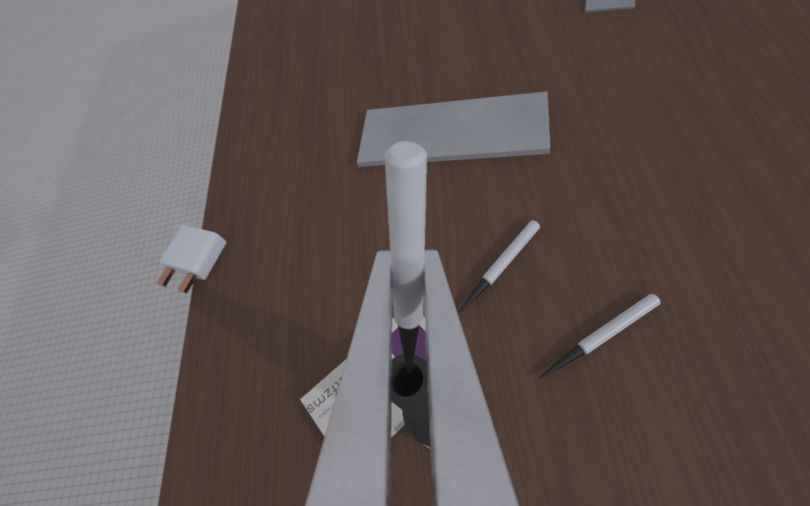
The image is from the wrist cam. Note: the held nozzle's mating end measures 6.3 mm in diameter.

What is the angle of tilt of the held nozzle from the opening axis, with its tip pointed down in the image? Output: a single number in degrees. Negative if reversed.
13

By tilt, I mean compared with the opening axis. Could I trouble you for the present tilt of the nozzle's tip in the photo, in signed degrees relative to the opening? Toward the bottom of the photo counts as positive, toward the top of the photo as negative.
+13°

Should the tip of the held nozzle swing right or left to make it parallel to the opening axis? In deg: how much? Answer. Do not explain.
Right, 12°
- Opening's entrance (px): [406, 379]
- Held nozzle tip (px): [409, 371]
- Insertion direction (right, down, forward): [0.24, 0.47, 0.85]
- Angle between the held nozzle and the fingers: 90°
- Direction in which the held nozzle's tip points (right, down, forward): [0.02, 0.67, 0.74]
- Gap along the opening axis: 8.5 mm
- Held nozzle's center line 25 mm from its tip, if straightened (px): [388, 347]
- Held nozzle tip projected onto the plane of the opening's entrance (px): [415, 378]
